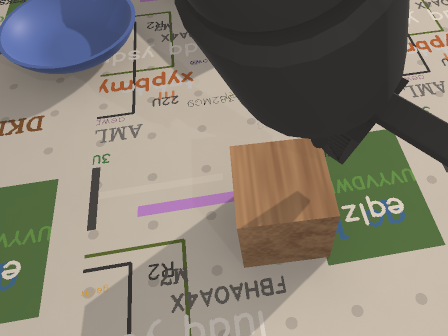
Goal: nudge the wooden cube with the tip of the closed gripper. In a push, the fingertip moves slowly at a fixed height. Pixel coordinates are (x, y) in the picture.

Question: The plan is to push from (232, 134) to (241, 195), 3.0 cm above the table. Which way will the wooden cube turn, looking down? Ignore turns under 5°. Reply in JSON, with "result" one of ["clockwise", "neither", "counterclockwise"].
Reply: {"result": "counterclockwise"}

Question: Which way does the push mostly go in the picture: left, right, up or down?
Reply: down
